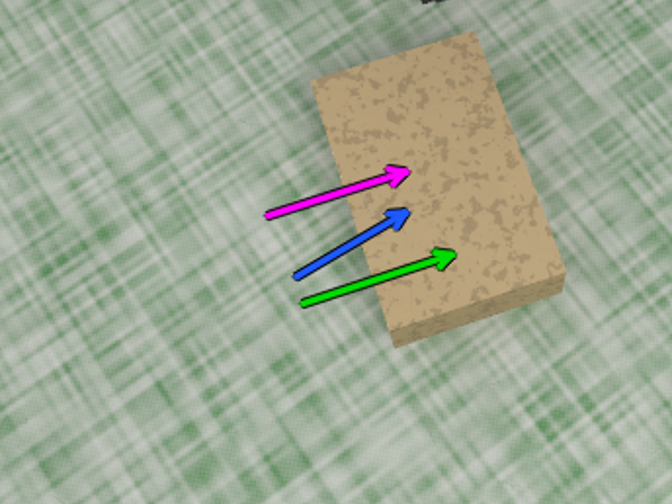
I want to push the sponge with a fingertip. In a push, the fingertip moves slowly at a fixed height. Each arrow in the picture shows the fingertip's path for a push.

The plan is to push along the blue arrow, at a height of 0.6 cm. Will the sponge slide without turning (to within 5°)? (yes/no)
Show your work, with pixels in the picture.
The push goes from (296, 276) to (405, 212).
In the picture, it goes mostly right.
The center of mass is at (435, 186). Projected to the push's height, it's at (436, 193).
The push's line passes through the center of mass.
Pushing right, through the center of mass, slides it with almost no turn.
Answer: yes
